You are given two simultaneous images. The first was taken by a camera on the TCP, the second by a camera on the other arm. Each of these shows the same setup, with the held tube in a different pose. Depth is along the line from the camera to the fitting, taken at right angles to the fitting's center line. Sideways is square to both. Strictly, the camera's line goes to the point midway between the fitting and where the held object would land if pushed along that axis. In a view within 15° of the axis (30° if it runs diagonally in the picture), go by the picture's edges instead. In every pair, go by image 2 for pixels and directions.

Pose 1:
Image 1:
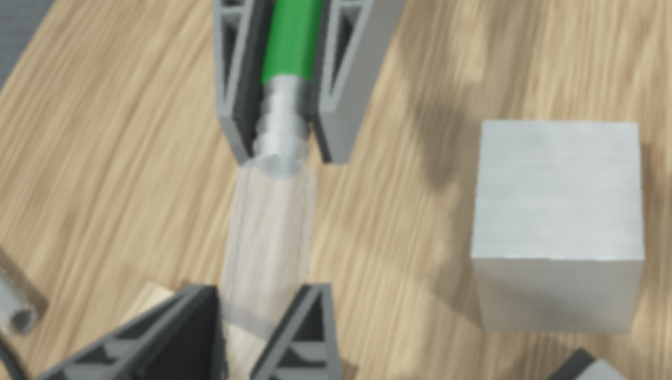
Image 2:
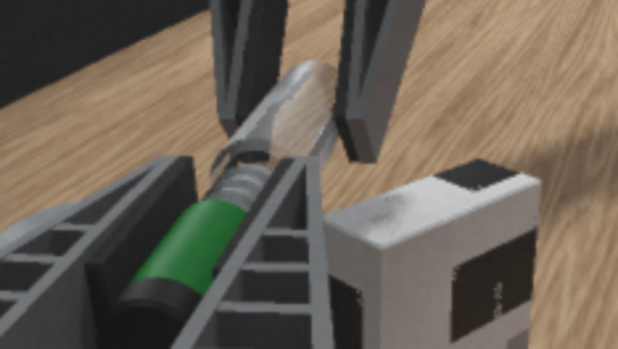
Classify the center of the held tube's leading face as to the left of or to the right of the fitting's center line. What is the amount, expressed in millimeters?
0.0 mm
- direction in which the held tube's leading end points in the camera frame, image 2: [0.02, 0.28, -0.96]
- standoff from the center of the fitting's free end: 2.1 mm

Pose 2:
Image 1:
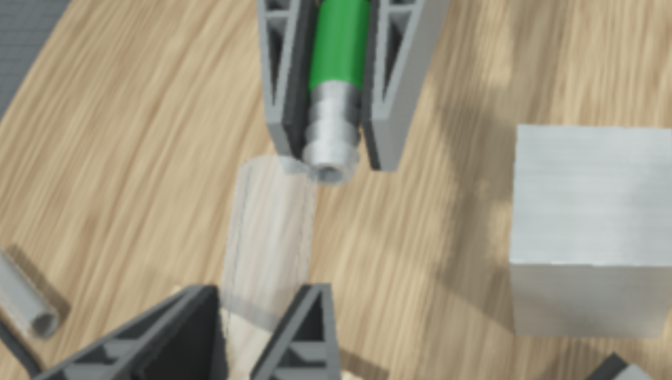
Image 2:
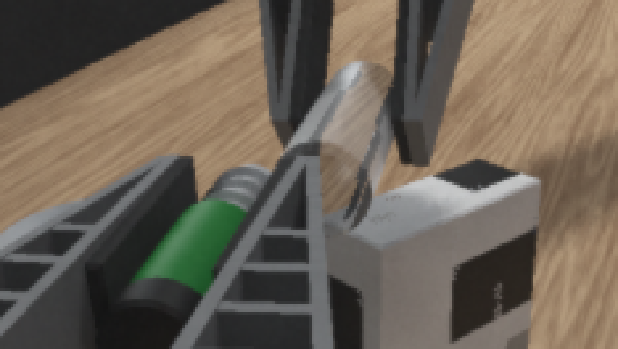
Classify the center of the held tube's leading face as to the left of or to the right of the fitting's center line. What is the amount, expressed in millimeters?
8.3 mm right
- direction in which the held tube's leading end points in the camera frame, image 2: [0.02, 0.28, -0.96]
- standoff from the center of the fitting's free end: 0.2 mm

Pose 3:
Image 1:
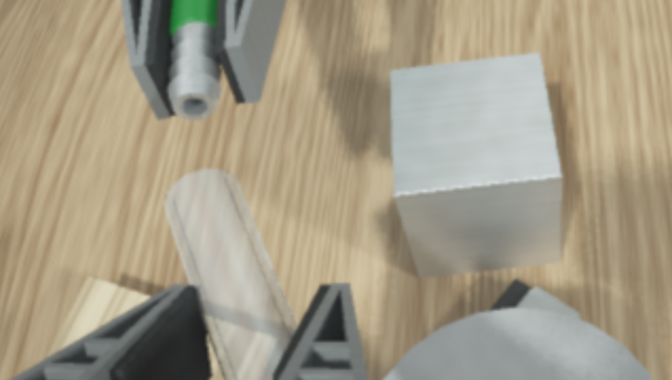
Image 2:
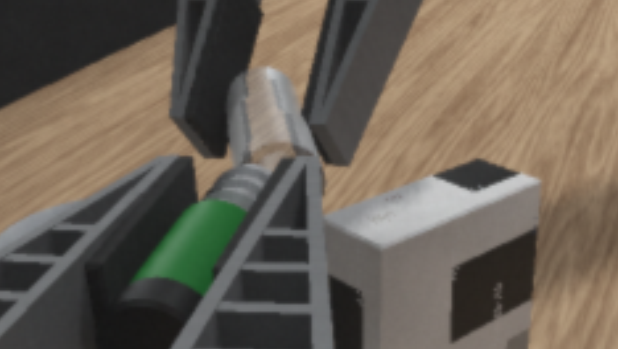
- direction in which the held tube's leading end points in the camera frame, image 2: [0.32, 0.29, -0.90]
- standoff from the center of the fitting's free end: 17.4 mm

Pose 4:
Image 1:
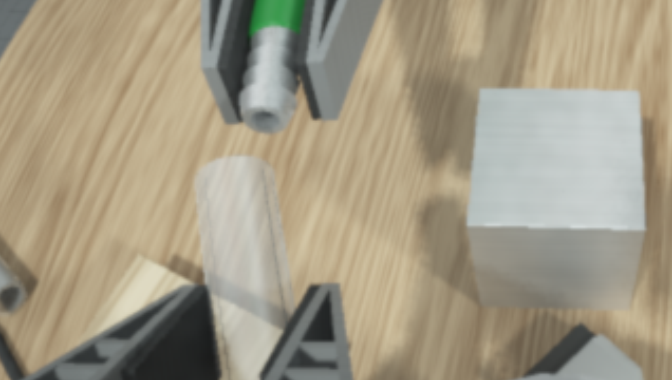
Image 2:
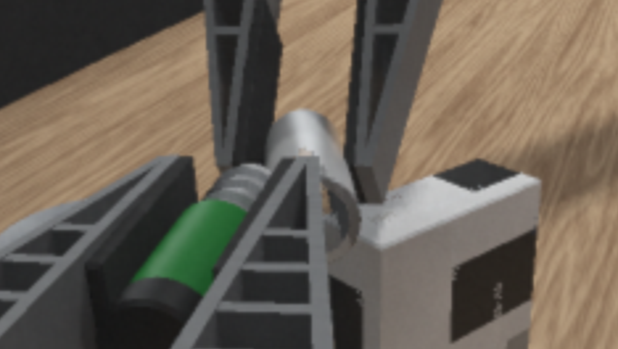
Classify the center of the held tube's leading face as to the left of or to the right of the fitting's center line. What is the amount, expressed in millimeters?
9.9 mm right
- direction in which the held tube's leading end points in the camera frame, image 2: [0.25, 0.21, -0.95]
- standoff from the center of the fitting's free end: 7.1 mm
